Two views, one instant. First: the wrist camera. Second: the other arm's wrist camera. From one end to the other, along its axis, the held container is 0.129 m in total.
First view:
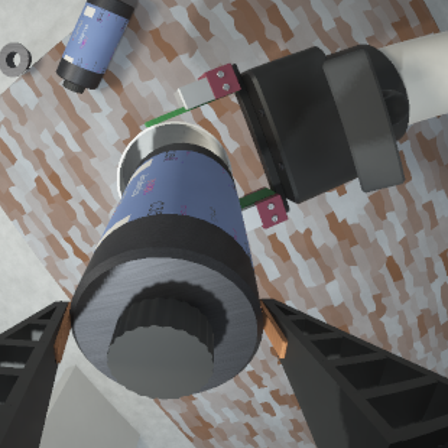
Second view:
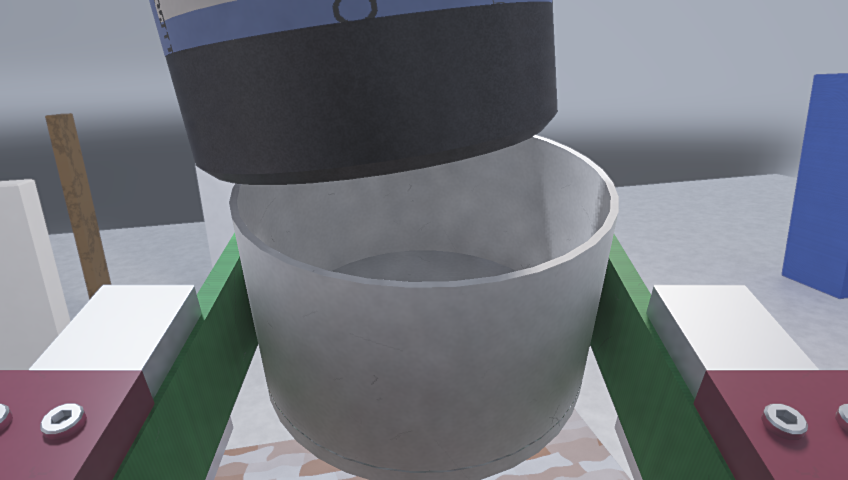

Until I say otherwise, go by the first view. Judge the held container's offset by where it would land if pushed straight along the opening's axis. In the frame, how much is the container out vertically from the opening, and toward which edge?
6.5 mm, toward the bottom edge
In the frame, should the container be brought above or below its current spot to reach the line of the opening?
Above
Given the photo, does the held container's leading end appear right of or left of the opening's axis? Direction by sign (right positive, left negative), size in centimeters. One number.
0.37
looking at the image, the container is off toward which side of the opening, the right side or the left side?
the right side
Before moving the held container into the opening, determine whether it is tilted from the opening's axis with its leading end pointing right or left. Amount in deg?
right, 7°
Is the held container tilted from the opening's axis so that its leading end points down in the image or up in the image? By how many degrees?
up, 11°
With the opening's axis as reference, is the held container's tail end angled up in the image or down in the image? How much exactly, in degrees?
down, 11°
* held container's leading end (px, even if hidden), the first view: (182, 193)
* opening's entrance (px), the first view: (175, 180)
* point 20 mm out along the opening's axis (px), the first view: (178, 185)
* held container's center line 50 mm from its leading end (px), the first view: (177, 234)
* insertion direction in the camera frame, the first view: [0.04, -0.23, 0.97]
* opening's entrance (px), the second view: (424, 178)
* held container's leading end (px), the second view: (380, 141)
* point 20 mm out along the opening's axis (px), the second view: (424, 63)
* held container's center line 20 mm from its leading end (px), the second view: (360, 15)
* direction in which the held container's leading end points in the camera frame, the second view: [0.13, 0.93, 0.33]
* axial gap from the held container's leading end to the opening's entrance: 0.72 cm
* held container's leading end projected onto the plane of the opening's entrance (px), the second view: (382, 180)
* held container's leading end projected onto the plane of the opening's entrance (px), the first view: (181, 191)
